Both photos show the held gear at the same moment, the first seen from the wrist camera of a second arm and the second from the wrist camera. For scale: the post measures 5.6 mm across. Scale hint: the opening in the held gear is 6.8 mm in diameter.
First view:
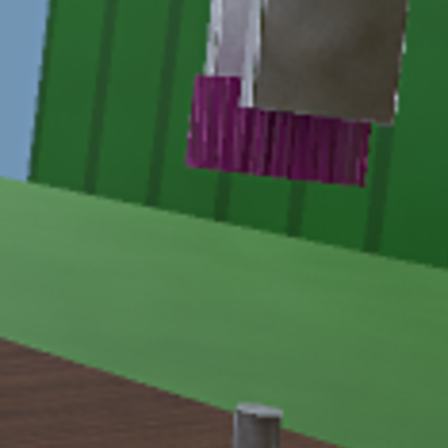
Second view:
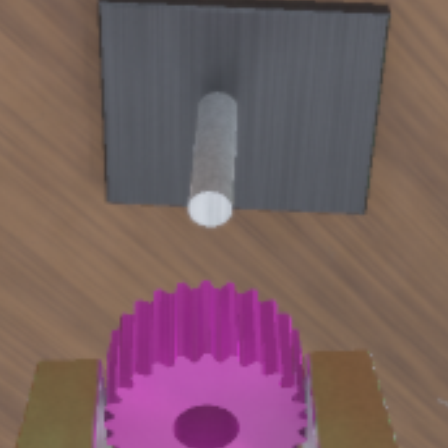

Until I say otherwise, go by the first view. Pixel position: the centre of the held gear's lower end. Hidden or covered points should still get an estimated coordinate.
[274, 176]
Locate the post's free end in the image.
[259, 409]
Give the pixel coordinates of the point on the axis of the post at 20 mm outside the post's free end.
[279, 239]
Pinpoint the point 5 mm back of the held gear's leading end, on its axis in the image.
[278, 133]
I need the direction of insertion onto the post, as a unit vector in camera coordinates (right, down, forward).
[-0.12, 0.99, -0.01]
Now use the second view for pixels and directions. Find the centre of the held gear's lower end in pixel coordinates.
[205, 353]
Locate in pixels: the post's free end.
[210, 209]
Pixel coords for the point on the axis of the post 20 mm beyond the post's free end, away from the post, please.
[201, 317]
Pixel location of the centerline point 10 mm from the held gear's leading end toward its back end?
[206, 423]
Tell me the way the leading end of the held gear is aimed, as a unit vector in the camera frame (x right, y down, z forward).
[-0.04, -0.61, 0.79]
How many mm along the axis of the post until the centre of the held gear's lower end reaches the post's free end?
27 mm
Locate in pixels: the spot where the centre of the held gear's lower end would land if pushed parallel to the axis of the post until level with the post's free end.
[216, 200]
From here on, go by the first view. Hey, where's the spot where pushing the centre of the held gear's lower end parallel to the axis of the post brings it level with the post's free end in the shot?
[246, 406]
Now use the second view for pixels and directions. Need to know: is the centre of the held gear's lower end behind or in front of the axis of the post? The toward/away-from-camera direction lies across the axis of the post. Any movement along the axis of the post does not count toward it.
in front
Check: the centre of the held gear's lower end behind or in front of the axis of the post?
in front
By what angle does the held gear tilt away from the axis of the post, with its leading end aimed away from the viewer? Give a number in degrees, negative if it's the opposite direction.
0
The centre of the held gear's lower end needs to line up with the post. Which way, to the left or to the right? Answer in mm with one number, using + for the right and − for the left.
-1
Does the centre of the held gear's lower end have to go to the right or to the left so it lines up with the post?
left
